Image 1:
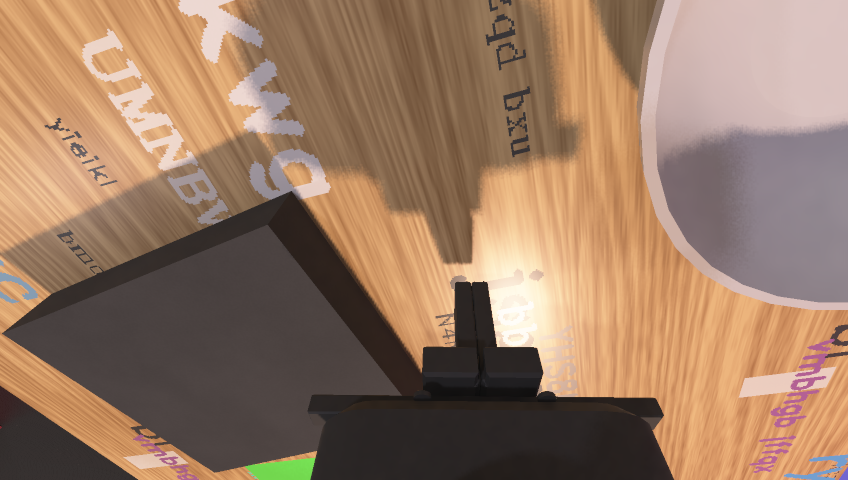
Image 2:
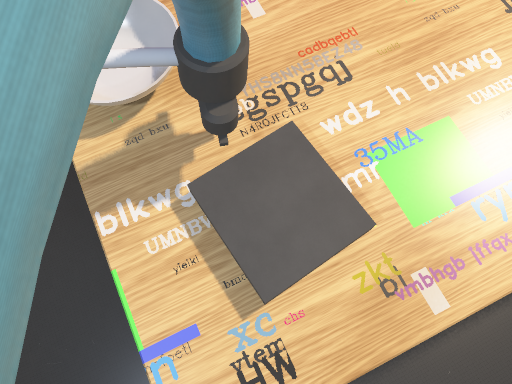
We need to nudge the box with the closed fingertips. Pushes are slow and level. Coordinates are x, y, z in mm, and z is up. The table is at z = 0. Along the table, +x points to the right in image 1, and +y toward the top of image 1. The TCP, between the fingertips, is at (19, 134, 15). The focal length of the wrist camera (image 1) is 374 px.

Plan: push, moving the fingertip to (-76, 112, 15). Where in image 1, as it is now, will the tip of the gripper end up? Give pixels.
(249, 331)

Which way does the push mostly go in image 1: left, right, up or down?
left

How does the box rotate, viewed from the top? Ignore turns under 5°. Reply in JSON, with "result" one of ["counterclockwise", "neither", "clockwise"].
{"result": "counterclockwise"}
